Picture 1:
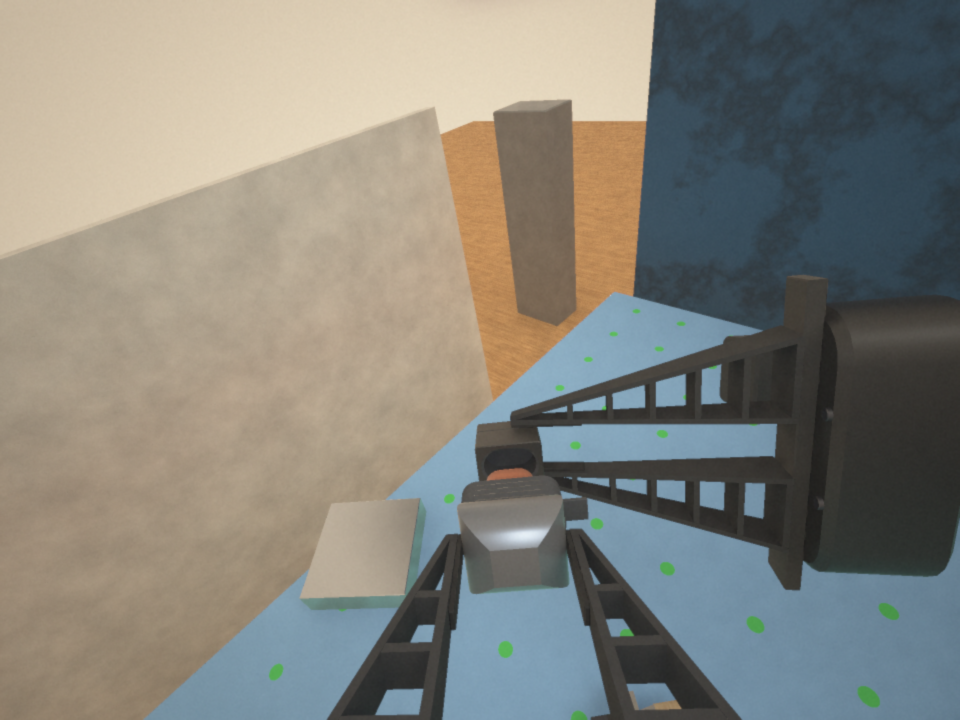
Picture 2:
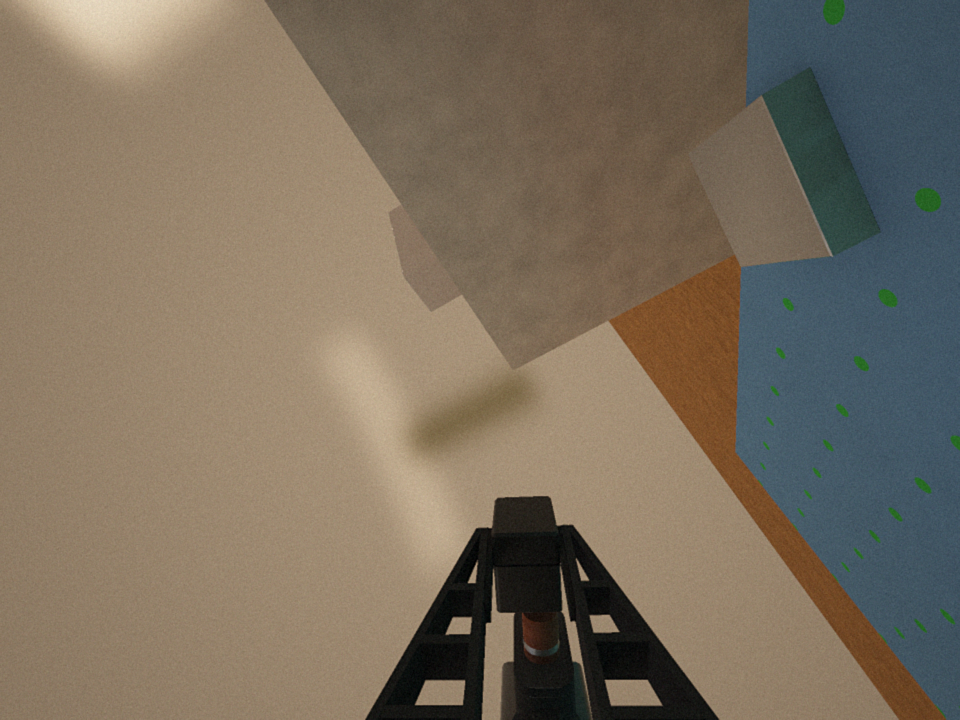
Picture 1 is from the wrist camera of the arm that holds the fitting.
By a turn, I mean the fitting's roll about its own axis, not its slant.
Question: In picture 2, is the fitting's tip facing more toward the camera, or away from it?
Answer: toward
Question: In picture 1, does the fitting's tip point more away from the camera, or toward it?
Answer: away
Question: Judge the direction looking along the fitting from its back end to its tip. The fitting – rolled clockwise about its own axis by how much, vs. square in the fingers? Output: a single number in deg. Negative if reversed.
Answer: -3
